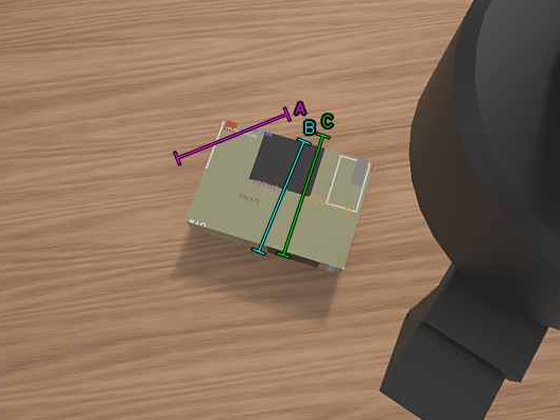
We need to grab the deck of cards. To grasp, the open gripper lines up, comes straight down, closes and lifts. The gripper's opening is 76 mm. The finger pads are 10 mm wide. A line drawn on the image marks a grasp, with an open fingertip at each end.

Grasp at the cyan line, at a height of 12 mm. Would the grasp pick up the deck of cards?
Yes
